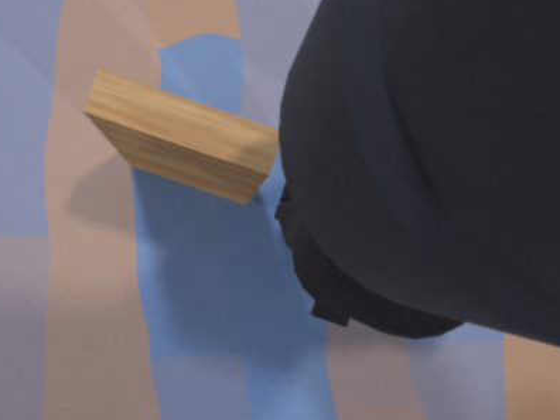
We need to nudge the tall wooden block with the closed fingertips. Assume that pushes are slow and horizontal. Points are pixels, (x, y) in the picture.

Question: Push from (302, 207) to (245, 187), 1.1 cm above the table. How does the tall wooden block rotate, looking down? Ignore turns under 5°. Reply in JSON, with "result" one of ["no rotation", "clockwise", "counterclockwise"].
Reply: {"result": "no rotation"}
